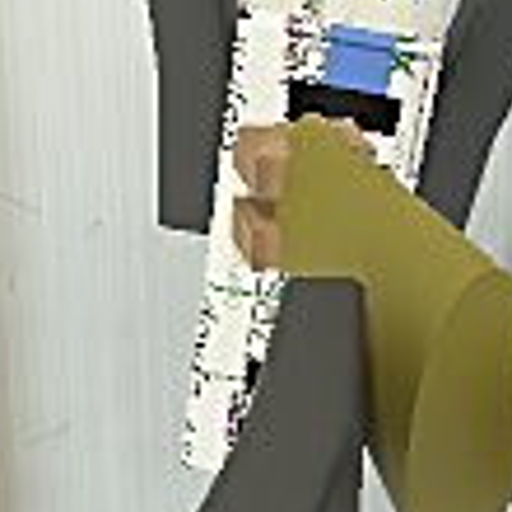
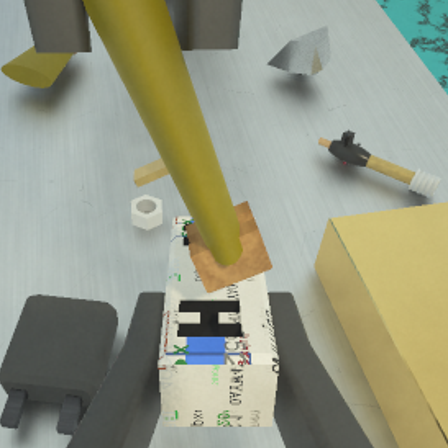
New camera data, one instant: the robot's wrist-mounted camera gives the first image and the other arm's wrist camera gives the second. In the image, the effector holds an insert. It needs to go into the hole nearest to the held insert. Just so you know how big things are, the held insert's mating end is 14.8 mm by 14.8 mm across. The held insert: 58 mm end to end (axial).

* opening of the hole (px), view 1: [338, 142]
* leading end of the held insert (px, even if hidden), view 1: [288, 175]
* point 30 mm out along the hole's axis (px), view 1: [327, 237]
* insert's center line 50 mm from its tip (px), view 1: [438, 392]
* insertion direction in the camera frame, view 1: [0.02, -0.51, 0.86]
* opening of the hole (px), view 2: [209, 317]
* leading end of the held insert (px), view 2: [235, 265]
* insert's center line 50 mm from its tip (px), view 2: [136, 26]
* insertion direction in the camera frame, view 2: [0.00, 0.78, 0.63]
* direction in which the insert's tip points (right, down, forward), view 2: [0.37, 0.73, 0.58]
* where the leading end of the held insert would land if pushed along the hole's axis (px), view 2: [233, 318]
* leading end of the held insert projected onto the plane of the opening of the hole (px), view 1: [296, 132]
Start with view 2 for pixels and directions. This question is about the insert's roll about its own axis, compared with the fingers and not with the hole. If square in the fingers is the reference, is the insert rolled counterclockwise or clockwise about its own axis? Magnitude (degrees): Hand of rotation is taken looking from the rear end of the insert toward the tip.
clockwise, 4°
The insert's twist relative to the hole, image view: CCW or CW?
CCW
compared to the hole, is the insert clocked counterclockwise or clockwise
counterclockwise
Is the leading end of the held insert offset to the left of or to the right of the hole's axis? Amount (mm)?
right, 5.7 mm
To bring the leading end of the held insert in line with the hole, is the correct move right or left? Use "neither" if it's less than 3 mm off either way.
left
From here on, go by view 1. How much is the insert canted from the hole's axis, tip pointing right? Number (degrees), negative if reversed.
-22
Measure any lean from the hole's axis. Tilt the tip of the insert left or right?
Right
